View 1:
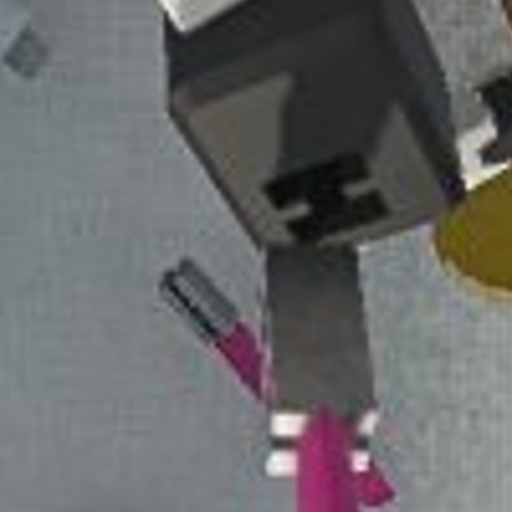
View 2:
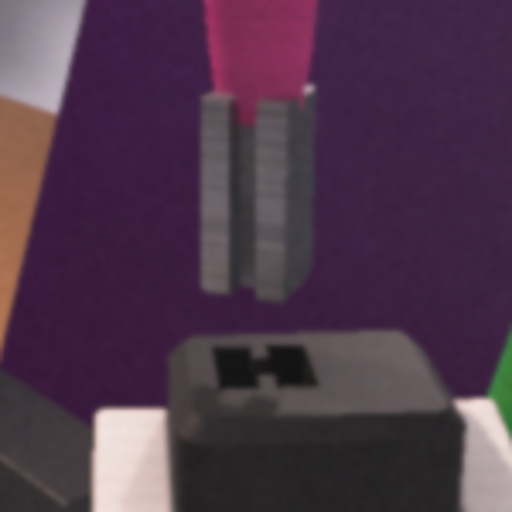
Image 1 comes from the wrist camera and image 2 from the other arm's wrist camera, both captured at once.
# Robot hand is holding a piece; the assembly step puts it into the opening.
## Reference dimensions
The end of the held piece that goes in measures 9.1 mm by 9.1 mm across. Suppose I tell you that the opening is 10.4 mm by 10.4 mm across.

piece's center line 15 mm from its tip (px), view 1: [316, 393]
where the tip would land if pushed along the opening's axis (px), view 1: [299, 212]
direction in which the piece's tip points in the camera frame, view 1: [-0.02, -0.81, 0.58]
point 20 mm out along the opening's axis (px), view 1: [343, 353]
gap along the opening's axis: 8.4 mm

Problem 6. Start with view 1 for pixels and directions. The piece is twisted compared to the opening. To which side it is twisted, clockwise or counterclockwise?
Clockwise

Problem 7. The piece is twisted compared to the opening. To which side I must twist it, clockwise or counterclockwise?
Counterclockwise

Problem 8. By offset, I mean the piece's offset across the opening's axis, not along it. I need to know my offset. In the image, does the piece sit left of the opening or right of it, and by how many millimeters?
Left of it, 2.9 mm

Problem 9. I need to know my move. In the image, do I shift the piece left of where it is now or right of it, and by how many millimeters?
Right of it, 2.9 mm
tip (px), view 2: [257, 282]
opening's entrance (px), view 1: [326, 200]
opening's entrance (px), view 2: [263, 366]

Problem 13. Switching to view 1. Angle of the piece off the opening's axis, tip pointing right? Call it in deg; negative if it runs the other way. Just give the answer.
0
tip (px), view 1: [305, 273]
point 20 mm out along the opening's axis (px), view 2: [265, 187]
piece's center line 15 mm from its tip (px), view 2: [258, 148]
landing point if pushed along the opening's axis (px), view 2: [256, 353]

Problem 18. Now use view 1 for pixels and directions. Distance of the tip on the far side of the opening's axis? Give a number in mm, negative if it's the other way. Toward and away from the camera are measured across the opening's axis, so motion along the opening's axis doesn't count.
1.3
